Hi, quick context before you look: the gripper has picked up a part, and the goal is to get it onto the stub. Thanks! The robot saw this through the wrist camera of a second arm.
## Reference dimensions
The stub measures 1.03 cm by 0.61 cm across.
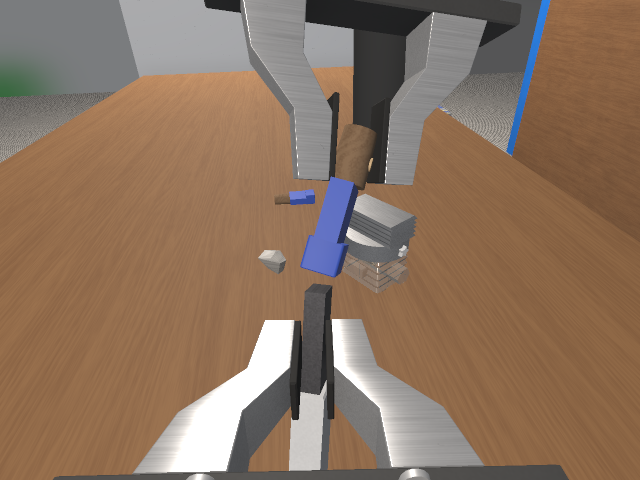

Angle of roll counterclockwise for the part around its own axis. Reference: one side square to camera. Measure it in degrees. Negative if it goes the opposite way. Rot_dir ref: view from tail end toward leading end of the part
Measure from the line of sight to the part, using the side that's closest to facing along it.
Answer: -8

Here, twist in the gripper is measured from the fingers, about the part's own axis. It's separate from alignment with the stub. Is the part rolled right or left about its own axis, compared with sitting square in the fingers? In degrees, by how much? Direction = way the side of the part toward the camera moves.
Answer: Left, 21 degrees

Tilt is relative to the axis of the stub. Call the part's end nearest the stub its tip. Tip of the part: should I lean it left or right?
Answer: Right.

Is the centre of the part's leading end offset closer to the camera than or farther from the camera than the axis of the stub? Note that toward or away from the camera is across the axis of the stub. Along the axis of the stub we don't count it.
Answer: Farther

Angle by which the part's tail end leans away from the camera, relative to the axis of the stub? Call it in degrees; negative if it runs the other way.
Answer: 5

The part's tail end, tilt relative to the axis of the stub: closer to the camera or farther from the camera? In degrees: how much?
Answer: Farther, 5 degrees
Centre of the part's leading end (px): (321, 270)
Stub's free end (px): (319, 288)
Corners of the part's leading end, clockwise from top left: (299, 267), (309, 264), (340, 273), (335, 278)
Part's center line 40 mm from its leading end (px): (357, 143)
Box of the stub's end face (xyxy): [304, 283, 332, 294]
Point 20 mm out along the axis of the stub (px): (322, 221)
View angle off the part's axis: 83 degrees
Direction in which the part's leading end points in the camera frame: [-0.27, 0.96, 0.04]
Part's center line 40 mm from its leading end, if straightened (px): (328, 136)
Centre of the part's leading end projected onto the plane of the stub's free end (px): (320, 284)
